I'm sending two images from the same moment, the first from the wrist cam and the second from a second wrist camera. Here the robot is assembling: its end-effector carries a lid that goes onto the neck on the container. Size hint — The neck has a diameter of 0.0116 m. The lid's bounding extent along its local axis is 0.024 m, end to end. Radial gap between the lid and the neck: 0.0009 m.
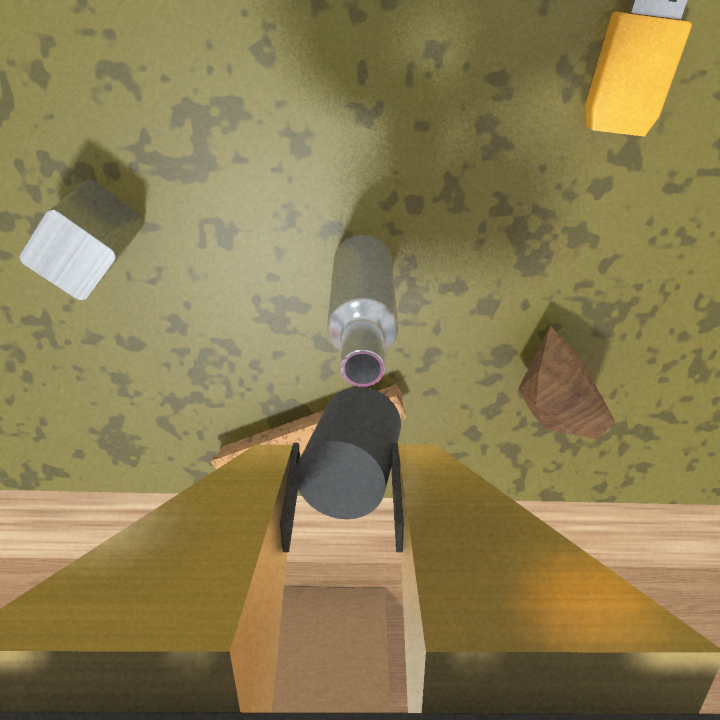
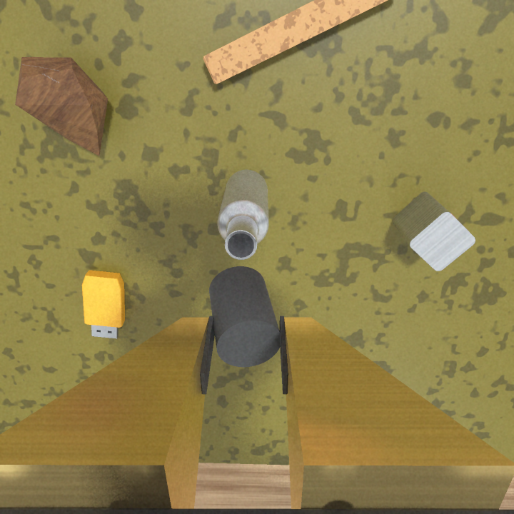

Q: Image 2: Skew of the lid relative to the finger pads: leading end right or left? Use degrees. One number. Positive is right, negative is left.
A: -10
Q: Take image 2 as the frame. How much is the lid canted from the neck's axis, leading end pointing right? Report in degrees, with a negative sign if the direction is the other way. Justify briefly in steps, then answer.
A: Leading end at (237, 288)
20 mm back along its center line: (247, 335)
If it were straight, that would be at (233, 325)
The difference has a component of 14.8 px right
At about 3.72 px/mm, that's 14.8 / 3.72 = 4.0 mm
Its tail end leans asin(4.0 / 20) = 12° that way, so its leading end points left
Final answer: -12
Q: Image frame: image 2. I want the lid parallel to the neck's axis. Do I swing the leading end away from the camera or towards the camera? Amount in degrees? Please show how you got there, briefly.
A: Leading end at (237, 288)
20 mm back along its center line: (247, 335)
If it were straight, that would be at (233, 325)
The difference has a component of 9.1 px away from the camera
At about 3.08 px/mm, that's 9.1 / 3.08 = 3.0 mm
Its tail end leans asin(3.0 / 20) = 9° that way, so its leading end points towards the camera
Final answer: away, 9°
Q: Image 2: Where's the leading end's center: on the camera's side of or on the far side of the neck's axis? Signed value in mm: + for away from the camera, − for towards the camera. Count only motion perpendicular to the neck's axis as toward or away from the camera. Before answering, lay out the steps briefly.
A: Image 2: leading end at (237, 288), neck at (240, 245)
Image 1: leading end at (362, 421), neck at (362, 369)
Let g be the gap along the axis, d the offset away from image 2's camera, and s the offset to the right in image 2
s ≈ 0.3 mm
In image 2 it looks 13.2 mm out along the axis: 0.41 g + 0.91 d = 13.2
In image 1 it looks 11.7 mm out along the axis: 0.56 g - 0.82 d - 0.09 s = 11.7
Solving: g = 25.4 mm, d = 3.1 mm
Final answer: 3.1
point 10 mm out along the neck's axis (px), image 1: (362, 391)
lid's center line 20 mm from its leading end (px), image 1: (343, 470)
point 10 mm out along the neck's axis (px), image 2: (239, 257)
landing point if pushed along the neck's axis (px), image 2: (240, 253)
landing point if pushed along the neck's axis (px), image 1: (362, 359)
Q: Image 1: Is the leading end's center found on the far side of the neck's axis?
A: no
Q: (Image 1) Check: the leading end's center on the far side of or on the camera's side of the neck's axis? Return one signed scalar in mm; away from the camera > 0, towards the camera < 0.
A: -3.1
